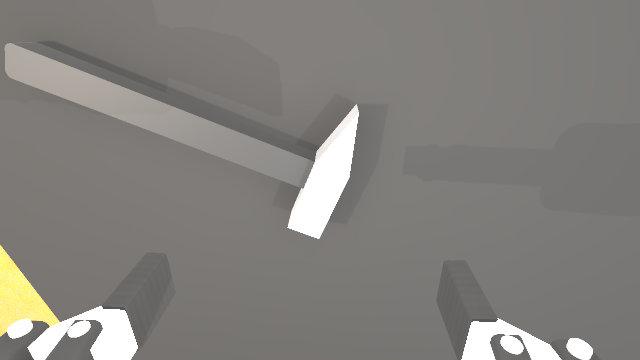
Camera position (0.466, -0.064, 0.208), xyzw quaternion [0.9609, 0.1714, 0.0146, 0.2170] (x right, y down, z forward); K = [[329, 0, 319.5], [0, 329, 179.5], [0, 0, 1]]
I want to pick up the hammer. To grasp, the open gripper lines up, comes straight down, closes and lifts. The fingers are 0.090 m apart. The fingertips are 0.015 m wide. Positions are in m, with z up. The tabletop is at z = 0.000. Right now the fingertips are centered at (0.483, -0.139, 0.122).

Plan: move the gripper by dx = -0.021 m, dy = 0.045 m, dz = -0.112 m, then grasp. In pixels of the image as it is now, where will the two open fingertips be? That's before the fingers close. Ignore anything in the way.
(234, 78) and (389, 78)

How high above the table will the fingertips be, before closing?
0.011 m

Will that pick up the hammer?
No.

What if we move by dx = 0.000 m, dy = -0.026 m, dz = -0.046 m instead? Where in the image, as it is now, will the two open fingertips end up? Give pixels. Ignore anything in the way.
(205, 249) and (386, 254)

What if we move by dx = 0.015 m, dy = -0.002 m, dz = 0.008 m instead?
(204, 307) and (486, 316)

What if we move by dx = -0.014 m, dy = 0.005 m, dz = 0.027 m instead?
(75, 315) and (428, 327)

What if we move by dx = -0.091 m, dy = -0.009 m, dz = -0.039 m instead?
(1, 165) and (207, 168)

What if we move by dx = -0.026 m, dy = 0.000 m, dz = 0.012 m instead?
(70, 276) and (369, 284)

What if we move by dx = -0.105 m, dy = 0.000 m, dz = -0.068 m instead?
(25, 118) and (204, 119)

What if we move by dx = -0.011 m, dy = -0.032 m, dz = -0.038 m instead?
(175, 261) and (362, 266)
